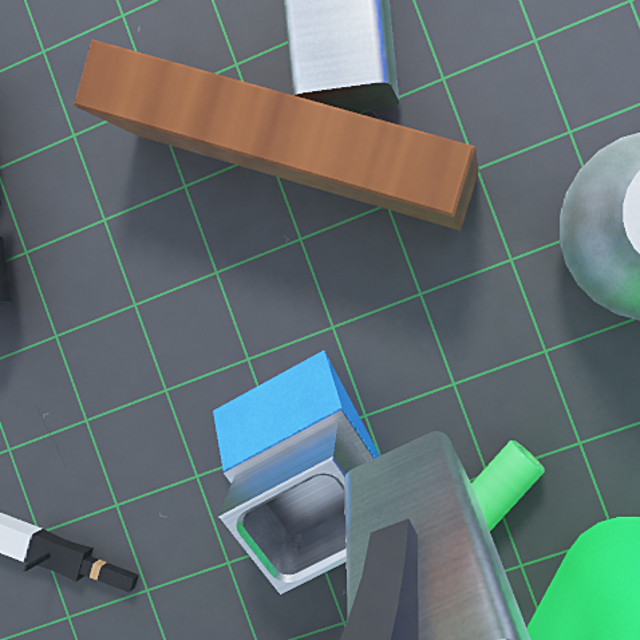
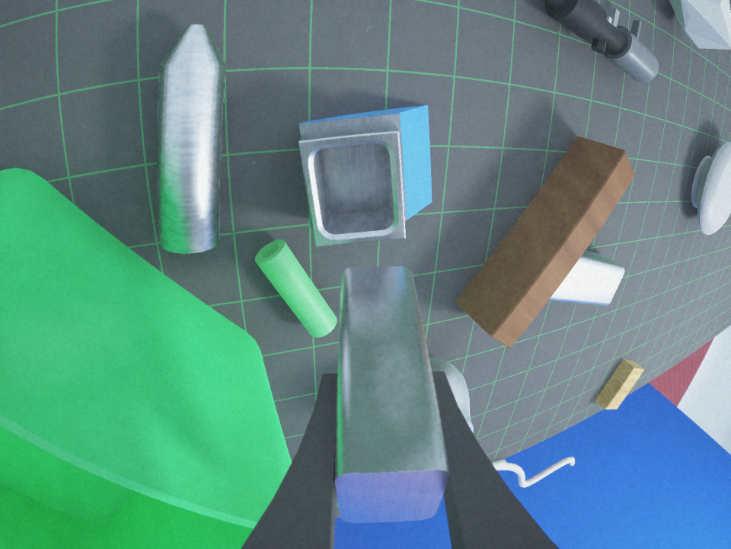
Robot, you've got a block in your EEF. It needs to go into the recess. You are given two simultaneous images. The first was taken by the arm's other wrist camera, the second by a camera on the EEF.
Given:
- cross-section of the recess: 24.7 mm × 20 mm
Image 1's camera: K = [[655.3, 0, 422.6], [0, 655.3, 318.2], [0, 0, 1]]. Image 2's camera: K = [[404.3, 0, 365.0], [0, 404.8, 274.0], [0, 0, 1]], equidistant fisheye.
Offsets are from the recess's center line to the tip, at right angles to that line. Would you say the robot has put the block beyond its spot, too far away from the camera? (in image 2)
Yes
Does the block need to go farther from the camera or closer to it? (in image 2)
Closer to the camera, by 29 mm.
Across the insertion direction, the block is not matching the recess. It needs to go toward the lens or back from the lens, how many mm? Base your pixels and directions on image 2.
Toward the lens, 29 mm.
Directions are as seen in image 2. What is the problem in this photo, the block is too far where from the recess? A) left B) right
B
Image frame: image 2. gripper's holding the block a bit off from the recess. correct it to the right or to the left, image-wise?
to the left
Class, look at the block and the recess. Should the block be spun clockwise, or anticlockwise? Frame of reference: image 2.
anticlockwise
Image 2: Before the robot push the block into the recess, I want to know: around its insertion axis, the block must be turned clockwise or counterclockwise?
Counterclockwise
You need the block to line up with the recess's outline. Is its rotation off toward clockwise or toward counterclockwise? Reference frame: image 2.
It's off toward clockwise.
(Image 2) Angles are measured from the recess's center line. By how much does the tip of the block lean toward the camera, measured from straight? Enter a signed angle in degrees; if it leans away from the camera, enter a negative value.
5°
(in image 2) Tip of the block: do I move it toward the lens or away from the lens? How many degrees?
Away from the lens, 5°
